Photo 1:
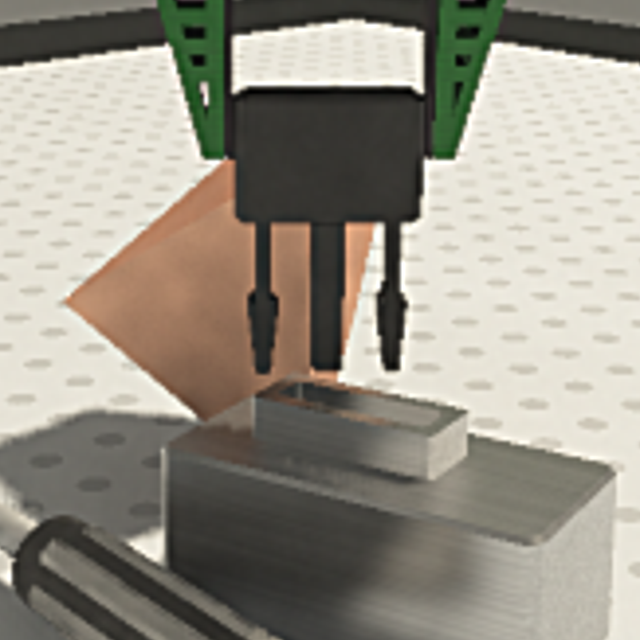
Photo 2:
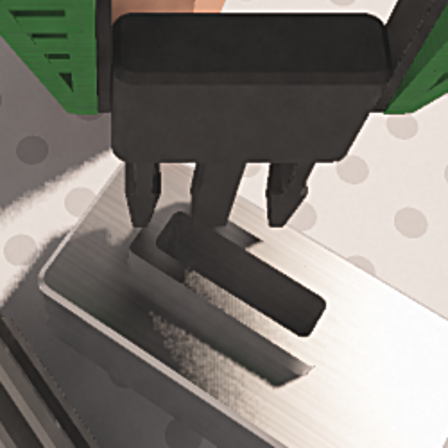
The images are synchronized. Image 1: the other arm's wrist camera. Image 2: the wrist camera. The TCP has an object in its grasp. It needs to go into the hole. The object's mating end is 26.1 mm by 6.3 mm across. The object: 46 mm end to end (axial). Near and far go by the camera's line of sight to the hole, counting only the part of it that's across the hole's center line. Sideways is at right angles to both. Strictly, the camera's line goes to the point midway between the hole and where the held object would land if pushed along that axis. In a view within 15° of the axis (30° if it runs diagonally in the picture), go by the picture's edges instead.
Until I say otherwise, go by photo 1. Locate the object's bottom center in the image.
[326, 366]
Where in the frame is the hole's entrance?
[359, 403]
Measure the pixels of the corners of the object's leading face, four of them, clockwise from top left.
[254, 360], [395, 358], [399, 372], [255, 373]
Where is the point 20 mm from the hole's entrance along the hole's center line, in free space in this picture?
[361, 283]
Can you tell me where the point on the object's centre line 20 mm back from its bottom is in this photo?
[327, 249]
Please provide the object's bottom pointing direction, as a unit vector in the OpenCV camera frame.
[-0.01, 0.98, 0.21]
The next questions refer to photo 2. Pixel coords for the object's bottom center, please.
[207, 208]
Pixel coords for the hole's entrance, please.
[239, 272]
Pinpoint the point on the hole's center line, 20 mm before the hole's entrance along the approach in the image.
[260, 225]
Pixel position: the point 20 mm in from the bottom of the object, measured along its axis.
[222, 151]
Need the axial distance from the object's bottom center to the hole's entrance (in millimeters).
2.9
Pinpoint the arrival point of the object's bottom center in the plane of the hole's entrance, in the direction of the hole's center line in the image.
[205, 215]
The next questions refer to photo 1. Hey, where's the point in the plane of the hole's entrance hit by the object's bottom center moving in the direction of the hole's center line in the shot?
[326, 382]
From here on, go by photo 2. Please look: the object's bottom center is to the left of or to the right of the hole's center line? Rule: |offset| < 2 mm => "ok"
left
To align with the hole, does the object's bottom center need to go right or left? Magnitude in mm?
7.8 mm right
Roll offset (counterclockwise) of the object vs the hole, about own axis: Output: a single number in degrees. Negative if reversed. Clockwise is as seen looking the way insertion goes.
34
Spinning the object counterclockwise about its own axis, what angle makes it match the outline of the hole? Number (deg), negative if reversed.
-34
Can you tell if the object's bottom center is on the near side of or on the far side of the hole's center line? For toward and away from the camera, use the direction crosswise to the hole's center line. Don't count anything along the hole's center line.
far side
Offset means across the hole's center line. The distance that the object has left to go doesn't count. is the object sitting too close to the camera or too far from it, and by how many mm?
too far from the camera, 7.1 mm
